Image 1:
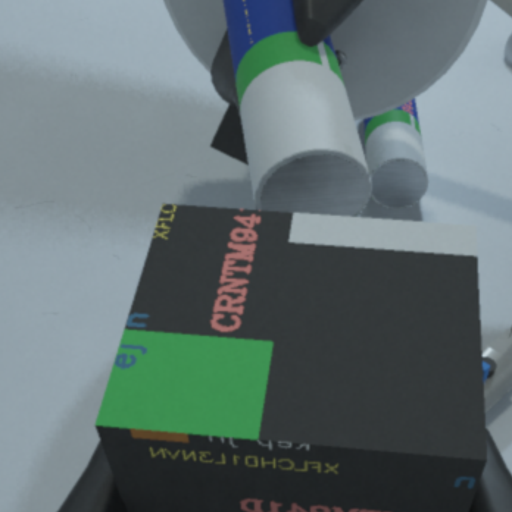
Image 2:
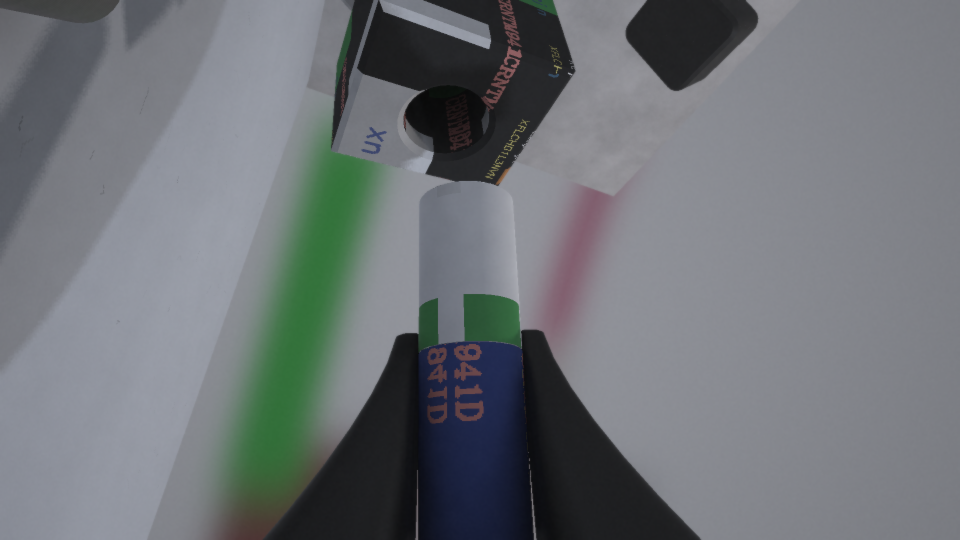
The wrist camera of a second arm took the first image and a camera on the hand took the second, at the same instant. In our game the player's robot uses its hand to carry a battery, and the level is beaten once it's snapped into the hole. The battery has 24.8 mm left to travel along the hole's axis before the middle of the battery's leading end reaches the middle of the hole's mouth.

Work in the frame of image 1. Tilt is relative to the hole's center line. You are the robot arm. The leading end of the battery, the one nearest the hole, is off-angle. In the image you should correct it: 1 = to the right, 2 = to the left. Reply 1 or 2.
2
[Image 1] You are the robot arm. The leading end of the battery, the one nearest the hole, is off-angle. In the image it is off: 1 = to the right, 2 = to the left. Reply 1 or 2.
1
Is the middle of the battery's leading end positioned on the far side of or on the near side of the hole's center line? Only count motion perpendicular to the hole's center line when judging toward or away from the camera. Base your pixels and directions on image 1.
Near side
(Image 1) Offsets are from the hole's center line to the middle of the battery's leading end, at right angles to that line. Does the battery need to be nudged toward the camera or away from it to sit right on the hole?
Away from it
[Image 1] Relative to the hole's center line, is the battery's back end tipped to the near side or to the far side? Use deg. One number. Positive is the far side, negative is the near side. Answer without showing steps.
-1
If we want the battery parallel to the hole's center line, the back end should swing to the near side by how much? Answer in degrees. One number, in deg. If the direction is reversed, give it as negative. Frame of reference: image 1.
-1
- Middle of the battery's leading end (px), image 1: (313, 196)
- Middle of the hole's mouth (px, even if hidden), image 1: (299, 313)
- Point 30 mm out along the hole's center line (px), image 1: (315, 189)
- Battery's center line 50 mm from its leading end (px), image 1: (277, 33)
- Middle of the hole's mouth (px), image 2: (446, 125)
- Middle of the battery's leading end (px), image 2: (466, 203)
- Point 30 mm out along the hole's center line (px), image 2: (456, 218)
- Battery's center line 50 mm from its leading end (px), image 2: (472, 434)
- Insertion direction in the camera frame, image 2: [-0.10, -0.82, 0.56]
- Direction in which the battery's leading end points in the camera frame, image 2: [-0.03, -0.94, 0.35]
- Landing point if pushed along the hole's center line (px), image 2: (457, 128)
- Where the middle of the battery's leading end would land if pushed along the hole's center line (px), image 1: (299, 301)
